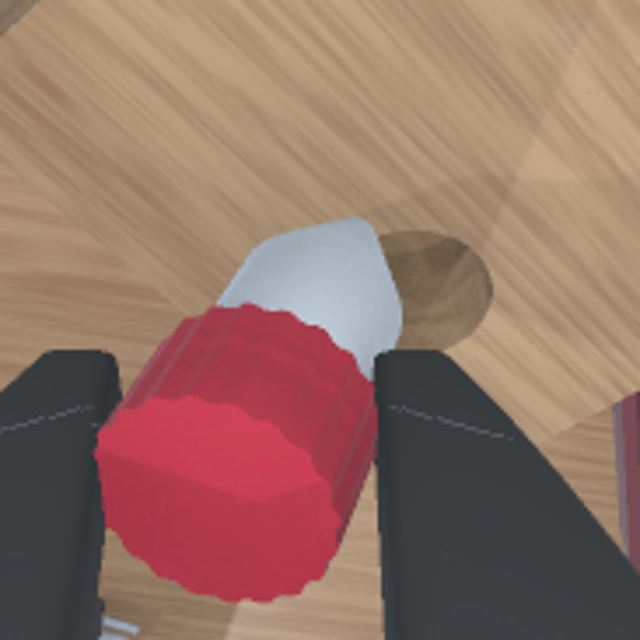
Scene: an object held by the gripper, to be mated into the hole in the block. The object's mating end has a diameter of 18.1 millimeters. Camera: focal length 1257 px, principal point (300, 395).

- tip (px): (356, 234)
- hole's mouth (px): (409, 296)
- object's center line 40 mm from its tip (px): (245, 442)
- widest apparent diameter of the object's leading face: 39 px
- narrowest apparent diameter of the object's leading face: 34 px
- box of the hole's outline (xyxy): [326, 230, 492, 357]
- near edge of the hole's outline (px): (405, 230)
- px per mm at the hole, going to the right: 8.3
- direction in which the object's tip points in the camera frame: [0.28, -0.57, 0.77]
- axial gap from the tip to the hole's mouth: 1.8 mm
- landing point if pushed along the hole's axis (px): (356, 225)
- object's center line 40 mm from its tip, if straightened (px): (370, 499)

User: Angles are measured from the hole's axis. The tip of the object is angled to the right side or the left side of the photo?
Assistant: It is angled to the right side.

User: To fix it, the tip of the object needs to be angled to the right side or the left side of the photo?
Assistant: It needs to be angled to the left side.

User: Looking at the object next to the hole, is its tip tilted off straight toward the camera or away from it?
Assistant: Its tip is tilted off away from the camera.

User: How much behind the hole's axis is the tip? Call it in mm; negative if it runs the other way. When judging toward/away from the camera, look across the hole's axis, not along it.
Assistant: -11.4

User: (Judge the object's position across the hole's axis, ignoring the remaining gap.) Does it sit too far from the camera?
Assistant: No.
